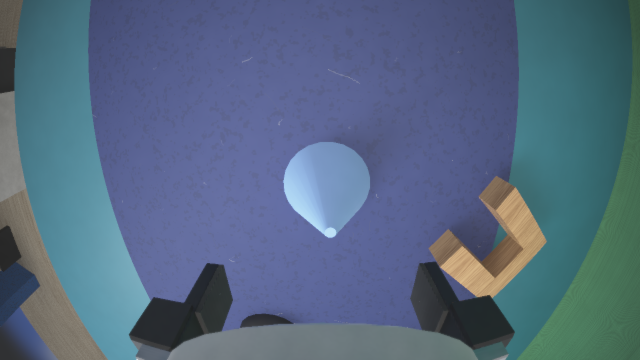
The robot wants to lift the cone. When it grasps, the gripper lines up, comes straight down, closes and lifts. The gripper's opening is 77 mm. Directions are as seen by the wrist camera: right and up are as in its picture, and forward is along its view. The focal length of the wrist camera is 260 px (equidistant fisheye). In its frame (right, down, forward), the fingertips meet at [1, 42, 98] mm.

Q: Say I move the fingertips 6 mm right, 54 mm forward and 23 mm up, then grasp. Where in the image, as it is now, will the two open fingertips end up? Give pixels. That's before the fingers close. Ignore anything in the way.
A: [267, 212] and [395, 210]

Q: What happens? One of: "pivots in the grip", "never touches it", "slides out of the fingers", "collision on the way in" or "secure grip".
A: secure grip
